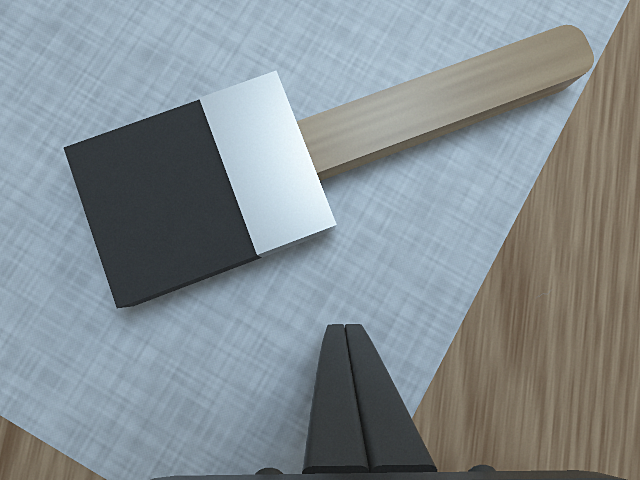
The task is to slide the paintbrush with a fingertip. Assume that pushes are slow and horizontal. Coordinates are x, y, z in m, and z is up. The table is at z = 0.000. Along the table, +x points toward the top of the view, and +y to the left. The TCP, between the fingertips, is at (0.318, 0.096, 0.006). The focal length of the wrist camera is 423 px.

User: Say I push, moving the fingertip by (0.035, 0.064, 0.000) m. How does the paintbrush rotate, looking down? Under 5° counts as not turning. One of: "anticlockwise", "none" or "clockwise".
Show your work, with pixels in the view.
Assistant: The push goes from (344, 329) to (145, 219).
In the view, it goes mostly left.
The center of mass is at (293, 157).
The push's line passes below the center of mass.
Pushing left, below the center of mass, turns it clockwise.
Answer: clockwise
